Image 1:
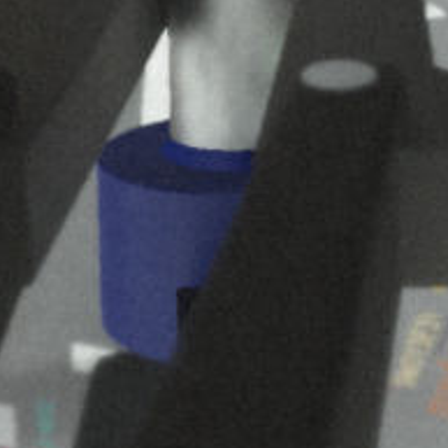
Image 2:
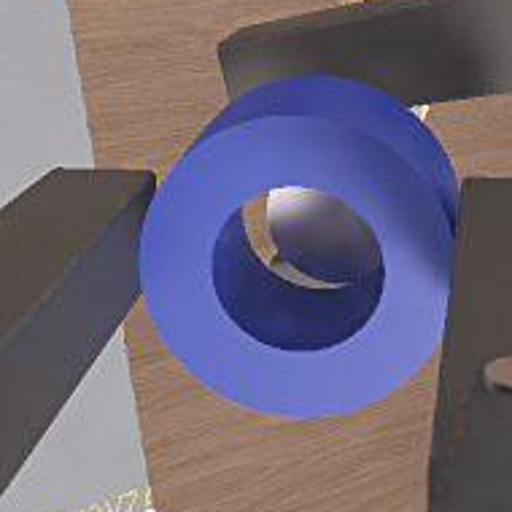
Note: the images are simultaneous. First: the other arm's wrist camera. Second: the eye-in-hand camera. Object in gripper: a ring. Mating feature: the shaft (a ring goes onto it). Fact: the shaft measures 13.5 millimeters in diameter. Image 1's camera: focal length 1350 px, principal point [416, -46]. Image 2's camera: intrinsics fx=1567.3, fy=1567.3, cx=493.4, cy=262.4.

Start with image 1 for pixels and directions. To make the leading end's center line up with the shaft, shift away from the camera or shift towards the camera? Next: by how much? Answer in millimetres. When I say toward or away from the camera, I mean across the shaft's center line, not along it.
towards, 2 mm

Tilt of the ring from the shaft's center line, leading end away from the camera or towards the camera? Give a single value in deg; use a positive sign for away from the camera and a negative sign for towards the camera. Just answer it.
-2

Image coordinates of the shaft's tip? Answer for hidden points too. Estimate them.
[242, 131]

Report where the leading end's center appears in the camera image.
[235, 147]

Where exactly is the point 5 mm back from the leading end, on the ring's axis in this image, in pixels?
[236, 198]

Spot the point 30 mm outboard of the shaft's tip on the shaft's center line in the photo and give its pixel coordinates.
[247, 434]

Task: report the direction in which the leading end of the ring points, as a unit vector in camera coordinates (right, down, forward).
[0.01, -0.99, -0.15]

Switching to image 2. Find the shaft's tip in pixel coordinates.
[340, 215]

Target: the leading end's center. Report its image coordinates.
[320, 215]

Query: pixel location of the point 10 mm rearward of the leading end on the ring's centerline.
[307, 248]

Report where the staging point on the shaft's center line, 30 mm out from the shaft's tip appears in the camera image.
[312, 332]

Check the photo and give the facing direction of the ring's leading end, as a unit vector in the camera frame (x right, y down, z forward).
[0.01, -0.31, 0.95]

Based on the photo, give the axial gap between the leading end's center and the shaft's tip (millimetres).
2 mm

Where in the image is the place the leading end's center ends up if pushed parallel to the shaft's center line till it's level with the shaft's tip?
[322, 209]

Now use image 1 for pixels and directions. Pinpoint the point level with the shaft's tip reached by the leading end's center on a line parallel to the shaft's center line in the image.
[235, 127]
